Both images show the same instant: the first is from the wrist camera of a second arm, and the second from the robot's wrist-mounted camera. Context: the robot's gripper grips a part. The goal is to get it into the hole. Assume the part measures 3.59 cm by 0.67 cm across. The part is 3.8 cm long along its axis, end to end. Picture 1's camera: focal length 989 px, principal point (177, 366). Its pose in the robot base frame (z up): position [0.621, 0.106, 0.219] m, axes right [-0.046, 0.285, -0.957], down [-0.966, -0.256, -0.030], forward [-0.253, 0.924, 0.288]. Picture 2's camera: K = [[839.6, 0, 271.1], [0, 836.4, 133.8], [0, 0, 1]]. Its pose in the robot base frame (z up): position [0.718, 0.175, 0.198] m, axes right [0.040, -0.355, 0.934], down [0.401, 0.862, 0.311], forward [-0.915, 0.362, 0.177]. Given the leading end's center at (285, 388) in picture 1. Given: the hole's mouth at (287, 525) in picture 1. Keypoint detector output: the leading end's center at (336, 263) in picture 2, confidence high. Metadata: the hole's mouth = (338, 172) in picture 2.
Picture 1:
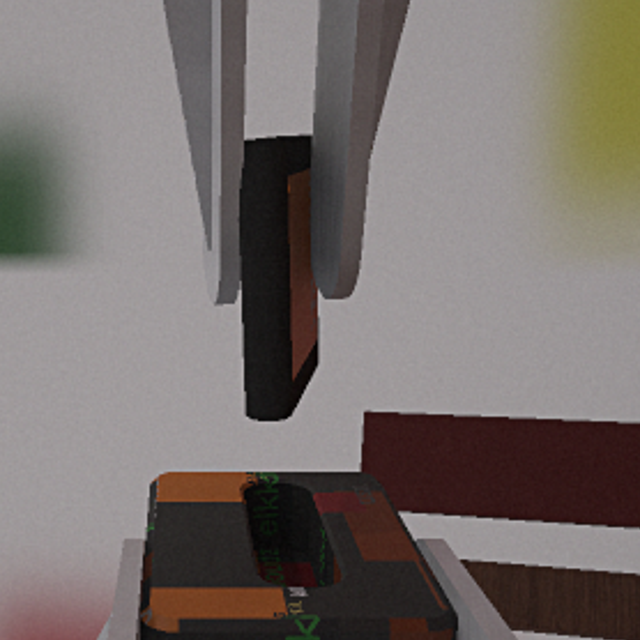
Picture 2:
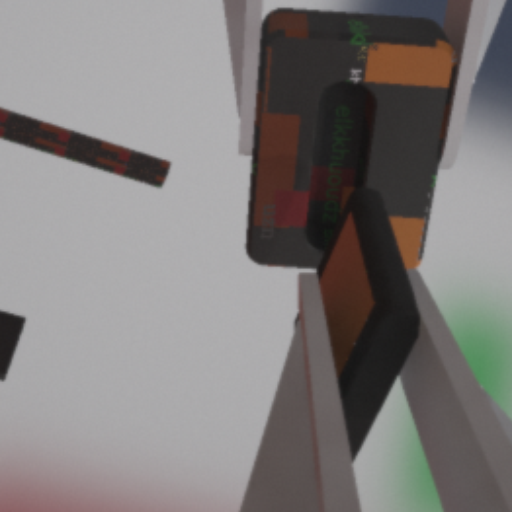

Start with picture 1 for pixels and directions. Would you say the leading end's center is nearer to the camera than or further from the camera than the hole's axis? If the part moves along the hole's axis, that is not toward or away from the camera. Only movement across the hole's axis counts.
further
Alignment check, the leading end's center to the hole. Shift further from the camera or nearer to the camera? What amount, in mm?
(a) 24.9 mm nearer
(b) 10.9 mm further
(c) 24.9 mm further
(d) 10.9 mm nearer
d
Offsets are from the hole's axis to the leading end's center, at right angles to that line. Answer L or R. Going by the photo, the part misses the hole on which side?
L
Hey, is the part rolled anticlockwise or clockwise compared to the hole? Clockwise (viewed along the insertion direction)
clockwise
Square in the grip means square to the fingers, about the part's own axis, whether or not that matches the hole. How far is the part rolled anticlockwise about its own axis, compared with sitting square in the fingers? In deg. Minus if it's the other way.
-20.5
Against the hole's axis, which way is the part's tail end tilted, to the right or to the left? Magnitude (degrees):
left, 2.7°
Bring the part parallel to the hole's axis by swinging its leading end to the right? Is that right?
no
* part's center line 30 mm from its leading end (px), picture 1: (280, 194)
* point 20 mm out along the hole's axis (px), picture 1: (291, 396)
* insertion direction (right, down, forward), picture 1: [0.00, 0.97, 0.23]
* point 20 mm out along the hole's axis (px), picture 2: (345, 220)
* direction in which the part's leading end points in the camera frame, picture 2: [-0.04, -0.42, 0.91]
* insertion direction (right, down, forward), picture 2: [0.01, -0.42, 0.91]
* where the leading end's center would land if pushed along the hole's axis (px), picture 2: (331, 216)
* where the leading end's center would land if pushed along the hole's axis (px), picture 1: (282, 499)
